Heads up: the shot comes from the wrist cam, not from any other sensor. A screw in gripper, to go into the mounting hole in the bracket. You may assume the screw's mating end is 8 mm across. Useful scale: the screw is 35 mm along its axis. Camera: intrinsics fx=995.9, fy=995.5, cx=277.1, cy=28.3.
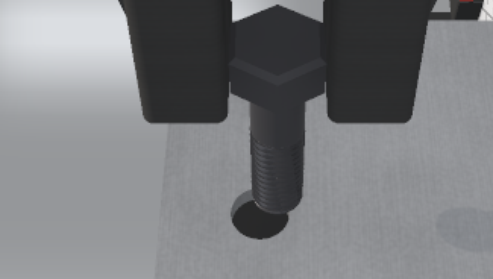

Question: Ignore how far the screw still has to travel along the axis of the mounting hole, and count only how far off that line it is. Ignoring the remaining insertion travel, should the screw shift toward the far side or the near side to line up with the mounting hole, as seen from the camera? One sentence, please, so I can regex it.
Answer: It should shift toward the far side.
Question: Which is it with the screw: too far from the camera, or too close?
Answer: Too close to the camera, 1 mm.
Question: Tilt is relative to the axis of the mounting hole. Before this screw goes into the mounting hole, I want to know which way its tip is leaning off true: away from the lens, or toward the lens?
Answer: Toward the lens
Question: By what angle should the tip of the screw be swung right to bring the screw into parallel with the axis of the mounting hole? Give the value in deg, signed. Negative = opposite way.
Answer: 0
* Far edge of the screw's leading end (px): (276,173)
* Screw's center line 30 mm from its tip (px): (277,64)
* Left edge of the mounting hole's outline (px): (230,213)
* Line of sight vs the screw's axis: 34°
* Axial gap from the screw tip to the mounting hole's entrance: 7 mm
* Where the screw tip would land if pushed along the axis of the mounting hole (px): (277,218)
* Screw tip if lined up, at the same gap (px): (259,188)
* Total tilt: 2°
